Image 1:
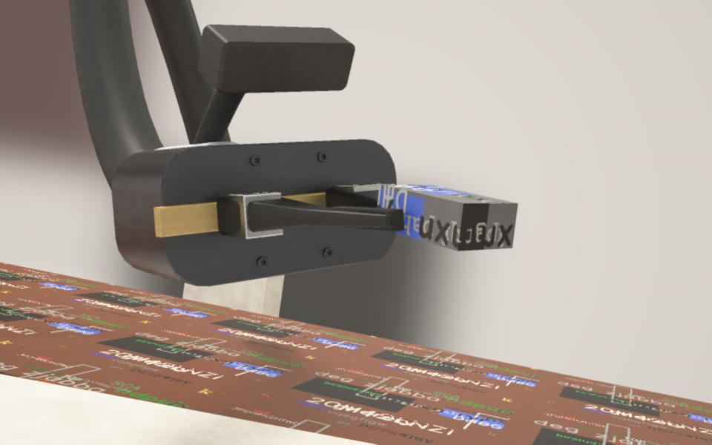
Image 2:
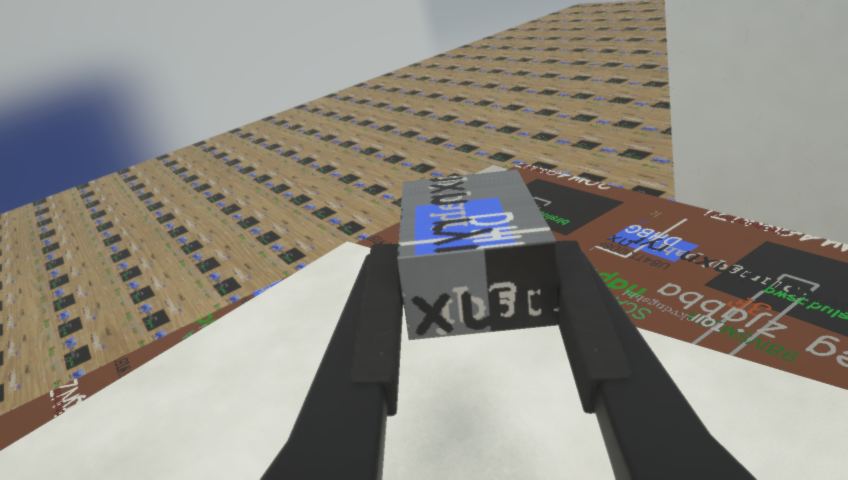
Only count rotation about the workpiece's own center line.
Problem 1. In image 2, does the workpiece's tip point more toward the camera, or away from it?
away
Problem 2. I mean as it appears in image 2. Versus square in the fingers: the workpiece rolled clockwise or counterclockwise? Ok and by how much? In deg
counterclockwise, 5°
